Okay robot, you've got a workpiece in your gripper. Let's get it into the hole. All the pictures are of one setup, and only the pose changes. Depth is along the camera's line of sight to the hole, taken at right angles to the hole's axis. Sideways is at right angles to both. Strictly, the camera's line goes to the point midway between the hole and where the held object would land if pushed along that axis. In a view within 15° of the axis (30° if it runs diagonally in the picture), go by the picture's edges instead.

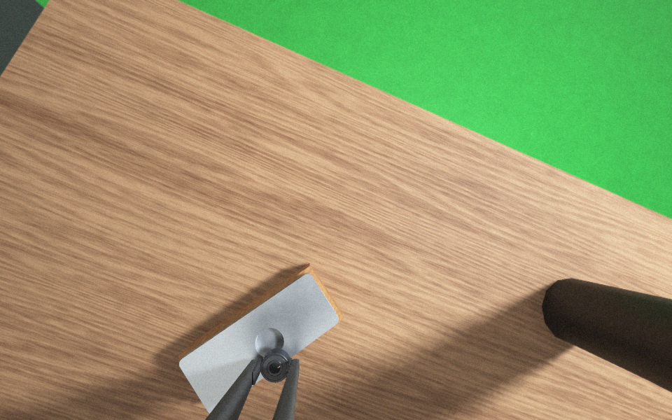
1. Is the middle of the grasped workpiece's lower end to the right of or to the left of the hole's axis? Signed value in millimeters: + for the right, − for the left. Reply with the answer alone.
9.4
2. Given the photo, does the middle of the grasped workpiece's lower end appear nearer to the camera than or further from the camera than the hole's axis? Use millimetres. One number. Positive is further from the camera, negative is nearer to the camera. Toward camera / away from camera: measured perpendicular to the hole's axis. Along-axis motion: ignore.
11.3
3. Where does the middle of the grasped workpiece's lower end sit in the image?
[276, 362]

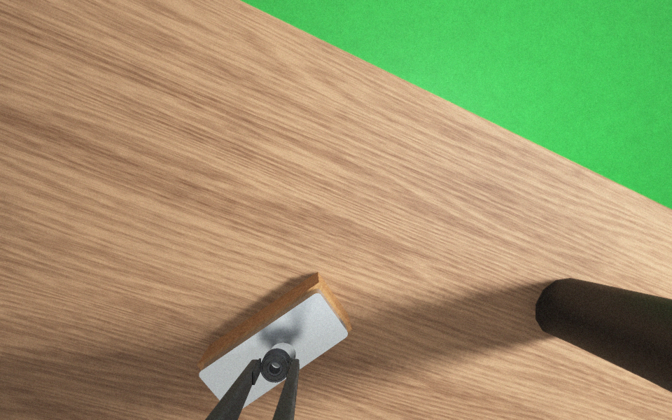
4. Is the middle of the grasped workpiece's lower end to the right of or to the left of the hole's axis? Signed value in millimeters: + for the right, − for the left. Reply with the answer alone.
-3.1
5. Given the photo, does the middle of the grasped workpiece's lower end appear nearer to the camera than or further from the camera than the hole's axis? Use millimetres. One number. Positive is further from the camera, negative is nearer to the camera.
-2.8
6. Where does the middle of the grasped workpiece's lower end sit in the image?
[276, 362]

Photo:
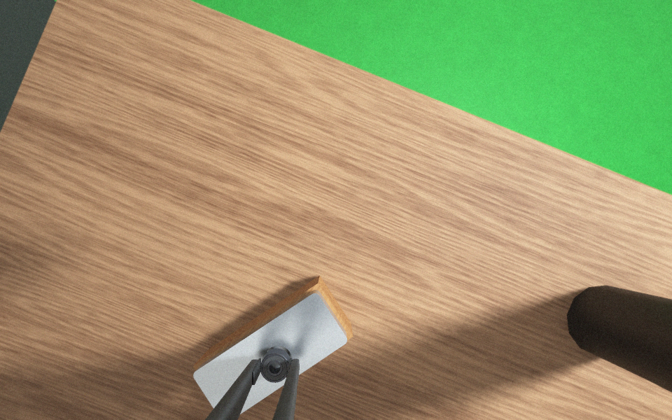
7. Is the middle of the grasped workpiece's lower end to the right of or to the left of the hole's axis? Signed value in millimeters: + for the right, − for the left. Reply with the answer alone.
0.0
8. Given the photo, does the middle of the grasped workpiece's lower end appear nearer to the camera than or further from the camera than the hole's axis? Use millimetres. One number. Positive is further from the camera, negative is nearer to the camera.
0.0
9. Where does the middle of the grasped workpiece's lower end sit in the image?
[276, 362]

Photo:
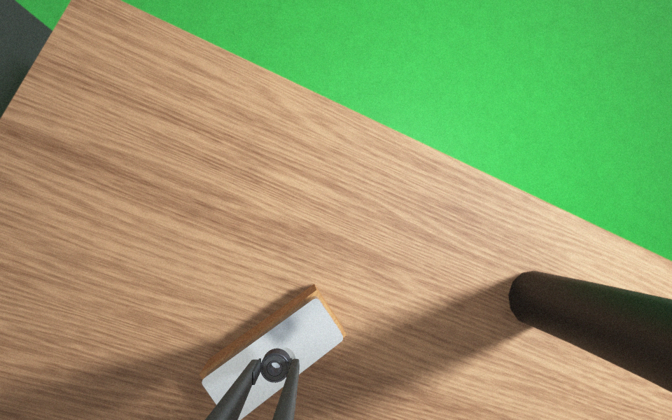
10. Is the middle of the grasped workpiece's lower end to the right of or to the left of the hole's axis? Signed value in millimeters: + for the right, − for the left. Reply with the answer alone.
-4.3
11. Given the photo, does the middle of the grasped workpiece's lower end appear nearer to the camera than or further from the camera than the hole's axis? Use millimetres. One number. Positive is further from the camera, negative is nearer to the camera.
-12.4
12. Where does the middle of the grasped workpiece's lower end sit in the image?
[276, 362]

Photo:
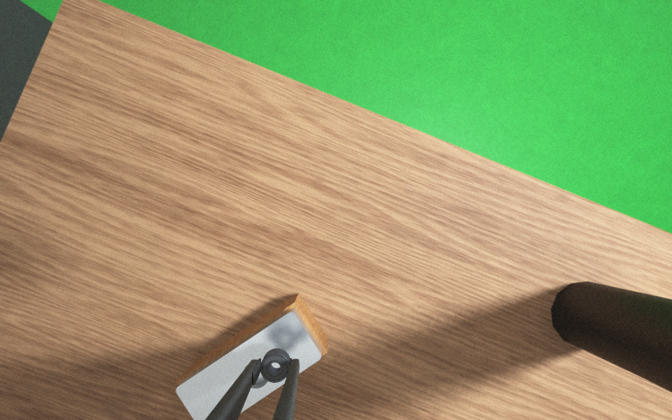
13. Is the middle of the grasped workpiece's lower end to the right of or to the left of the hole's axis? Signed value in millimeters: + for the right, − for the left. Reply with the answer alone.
10.9
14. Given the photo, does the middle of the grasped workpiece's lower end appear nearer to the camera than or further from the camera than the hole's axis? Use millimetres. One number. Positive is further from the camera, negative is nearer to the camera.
-25.3
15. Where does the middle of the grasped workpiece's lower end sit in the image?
[276, 362]

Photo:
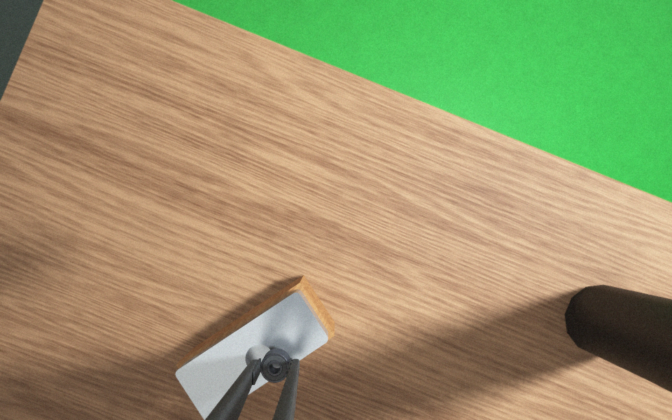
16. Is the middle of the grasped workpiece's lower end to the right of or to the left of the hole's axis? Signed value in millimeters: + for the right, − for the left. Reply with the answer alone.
13.4
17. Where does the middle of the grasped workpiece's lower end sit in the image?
[277, 362]

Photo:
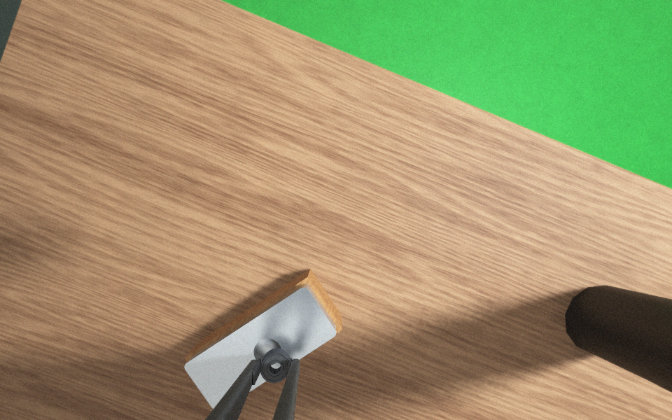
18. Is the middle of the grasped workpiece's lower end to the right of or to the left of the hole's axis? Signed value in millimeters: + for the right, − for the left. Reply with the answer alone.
8.9
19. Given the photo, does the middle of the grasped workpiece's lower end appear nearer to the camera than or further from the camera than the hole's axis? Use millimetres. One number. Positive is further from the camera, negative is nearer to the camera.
1.4
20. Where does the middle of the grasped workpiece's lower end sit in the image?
[276, 363]

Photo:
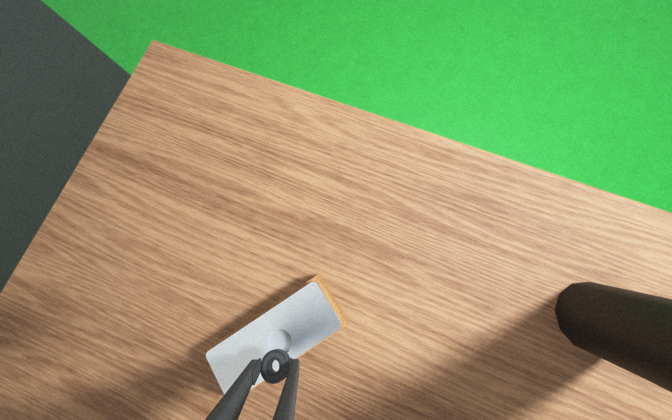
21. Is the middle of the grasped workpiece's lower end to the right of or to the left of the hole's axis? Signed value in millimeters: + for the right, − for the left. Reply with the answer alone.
6.3
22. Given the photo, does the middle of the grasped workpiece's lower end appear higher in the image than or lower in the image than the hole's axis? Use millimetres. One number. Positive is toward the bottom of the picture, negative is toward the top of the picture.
7.0
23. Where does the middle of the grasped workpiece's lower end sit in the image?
[277, 365]
